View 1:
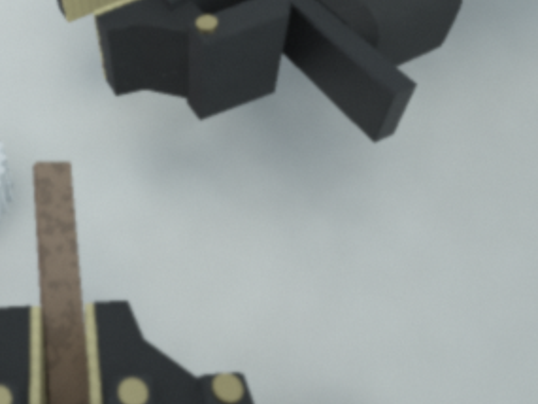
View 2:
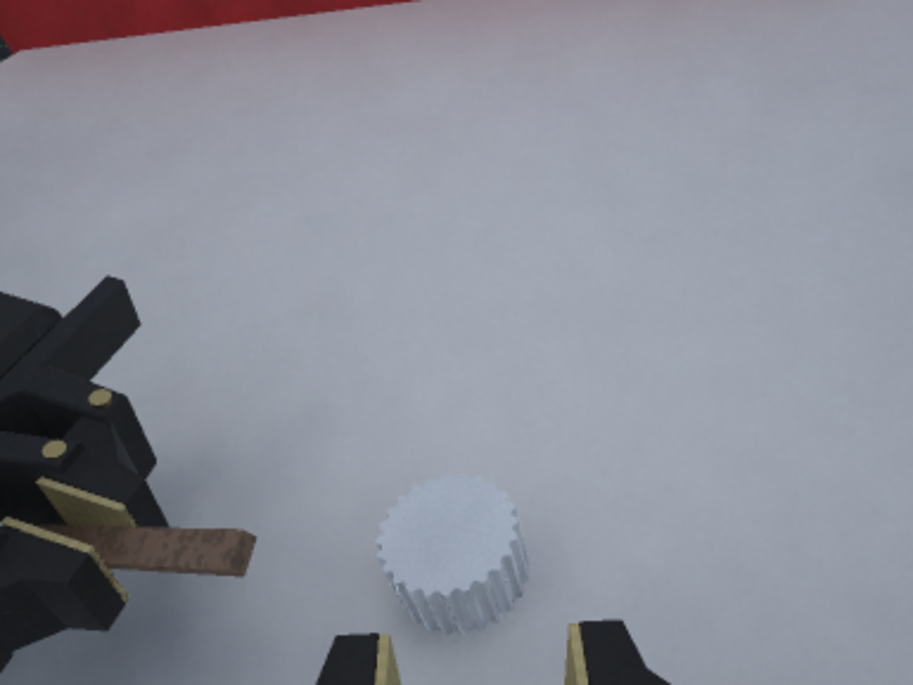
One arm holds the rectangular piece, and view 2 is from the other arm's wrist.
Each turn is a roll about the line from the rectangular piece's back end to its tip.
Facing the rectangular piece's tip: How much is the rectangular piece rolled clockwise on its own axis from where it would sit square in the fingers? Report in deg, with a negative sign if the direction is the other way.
-15
